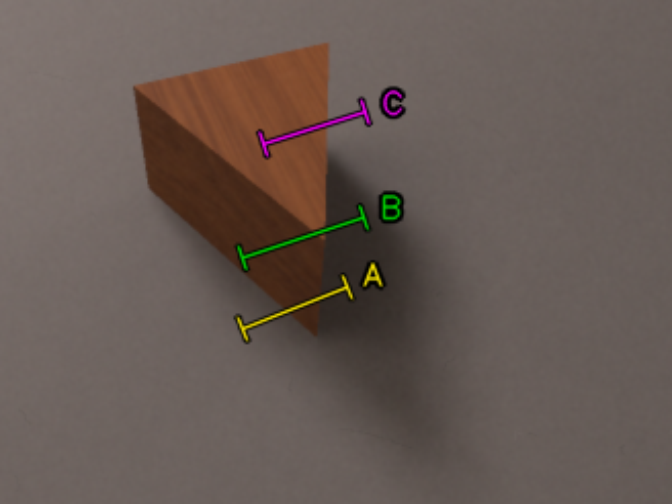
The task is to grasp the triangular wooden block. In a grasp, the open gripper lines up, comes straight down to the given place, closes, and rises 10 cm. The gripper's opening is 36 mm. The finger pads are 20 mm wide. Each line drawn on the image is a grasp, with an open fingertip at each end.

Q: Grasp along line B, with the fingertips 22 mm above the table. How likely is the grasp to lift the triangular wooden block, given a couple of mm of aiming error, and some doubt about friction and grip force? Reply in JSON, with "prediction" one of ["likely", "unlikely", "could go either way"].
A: {"prediction": "likely"}
